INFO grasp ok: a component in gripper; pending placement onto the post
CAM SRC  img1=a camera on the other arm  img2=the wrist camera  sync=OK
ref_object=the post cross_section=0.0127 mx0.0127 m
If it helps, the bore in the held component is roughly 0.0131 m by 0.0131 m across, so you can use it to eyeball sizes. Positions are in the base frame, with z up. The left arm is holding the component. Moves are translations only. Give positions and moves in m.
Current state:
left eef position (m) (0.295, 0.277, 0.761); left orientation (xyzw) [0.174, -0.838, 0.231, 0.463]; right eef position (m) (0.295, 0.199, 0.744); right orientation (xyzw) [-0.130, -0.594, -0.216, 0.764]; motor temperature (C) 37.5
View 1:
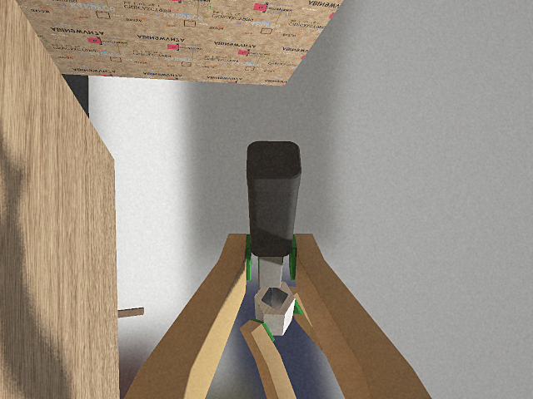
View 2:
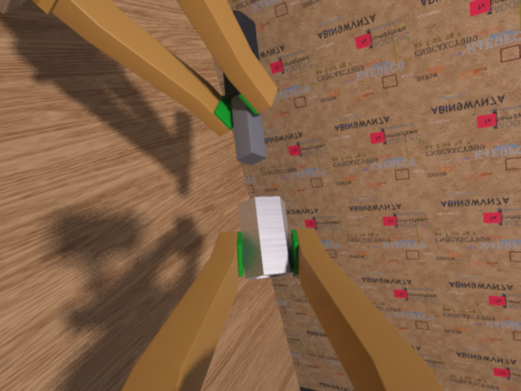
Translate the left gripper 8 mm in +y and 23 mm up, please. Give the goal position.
(0.295, 0.285, 0.784)
